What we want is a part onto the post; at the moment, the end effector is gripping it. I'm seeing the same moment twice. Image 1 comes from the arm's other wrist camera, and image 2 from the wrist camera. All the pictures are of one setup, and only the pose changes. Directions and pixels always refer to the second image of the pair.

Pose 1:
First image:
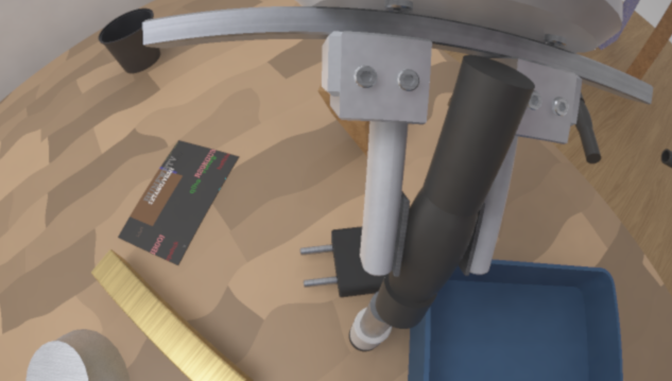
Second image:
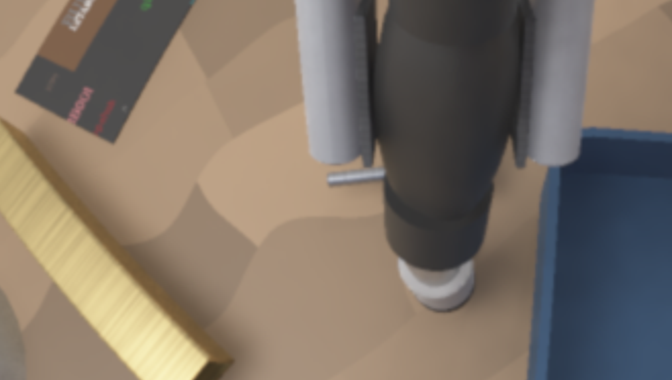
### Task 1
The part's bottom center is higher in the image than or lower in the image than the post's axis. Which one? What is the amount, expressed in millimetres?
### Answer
lower, 2 mm
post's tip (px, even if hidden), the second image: (419, 224)

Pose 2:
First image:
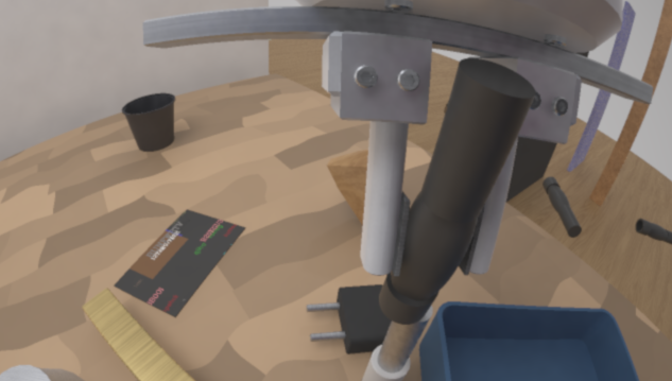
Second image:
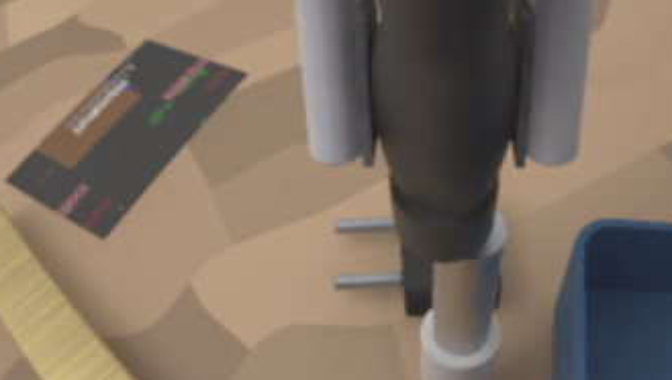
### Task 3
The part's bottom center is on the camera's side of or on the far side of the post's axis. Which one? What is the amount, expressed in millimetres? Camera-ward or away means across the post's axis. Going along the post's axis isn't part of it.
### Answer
far side, 1 mm
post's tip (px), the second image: (470, 229)

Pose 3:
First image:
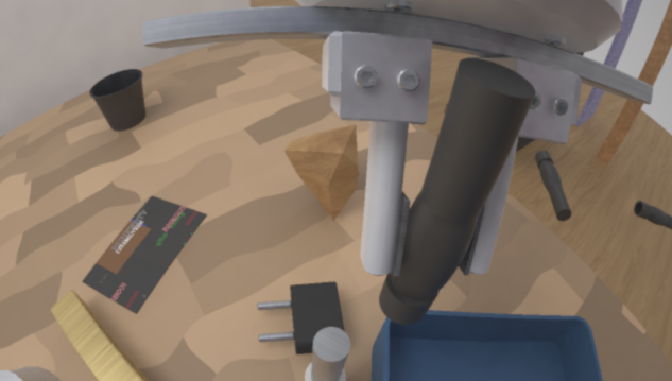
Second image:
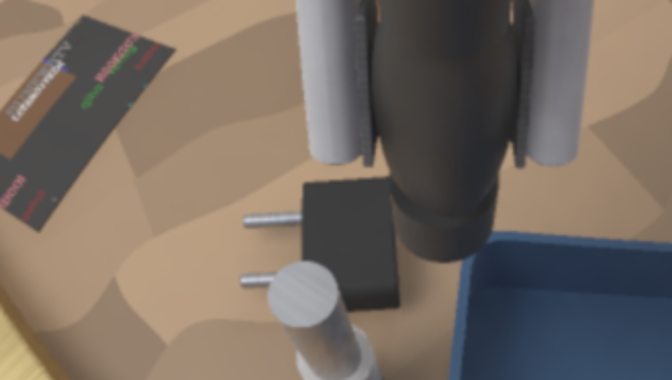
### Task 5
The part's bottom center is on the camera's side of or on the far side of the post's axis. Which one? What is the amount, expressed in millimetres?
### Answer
far side, 6 mm
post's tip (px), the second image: (302, 293)

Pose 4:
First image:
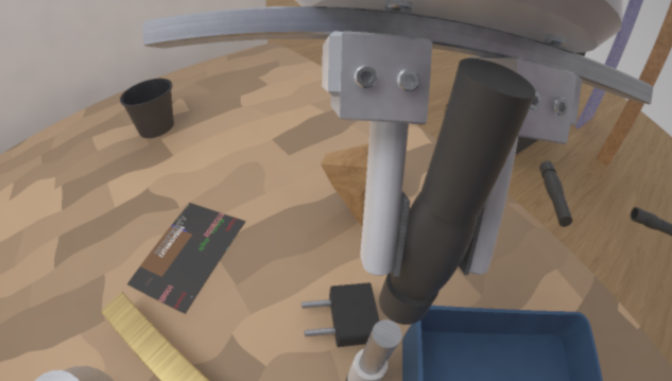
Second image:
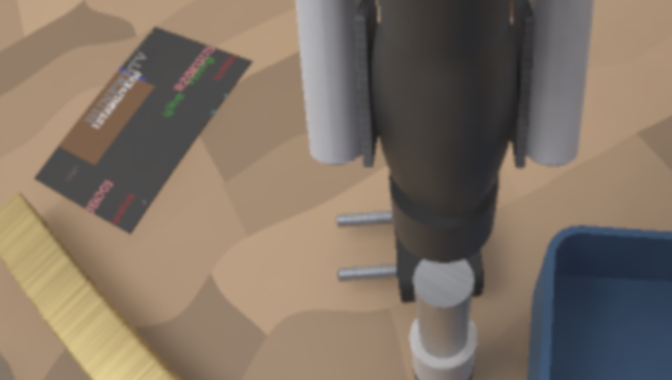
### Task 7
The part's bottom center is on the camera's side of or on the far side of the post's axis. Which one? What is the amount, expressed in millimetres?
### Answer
0 mm
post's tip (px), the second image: (443, 279)

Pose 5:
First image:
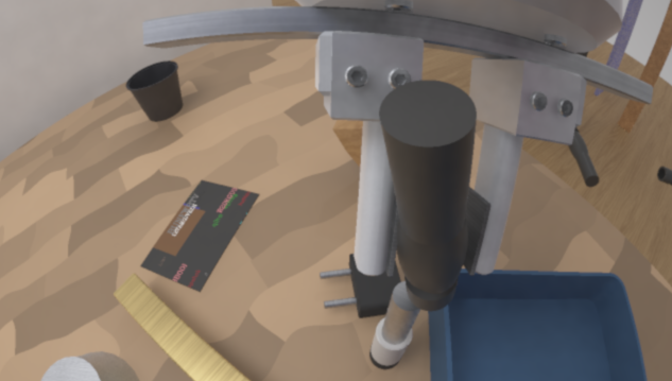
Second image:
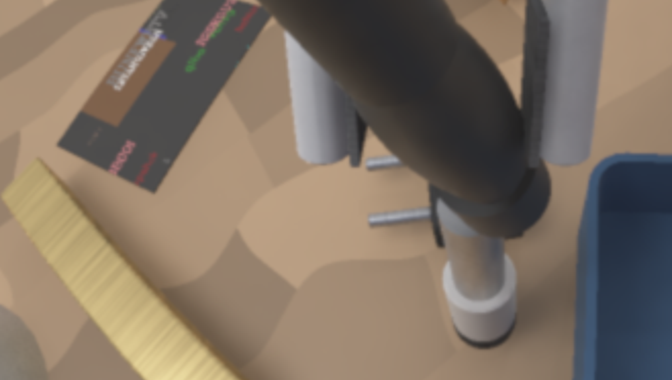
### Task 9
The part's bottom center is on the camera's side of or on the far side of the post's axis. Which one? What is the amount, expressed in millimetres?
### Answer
camera's side, 2 mm
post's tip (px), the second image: (470, 206)
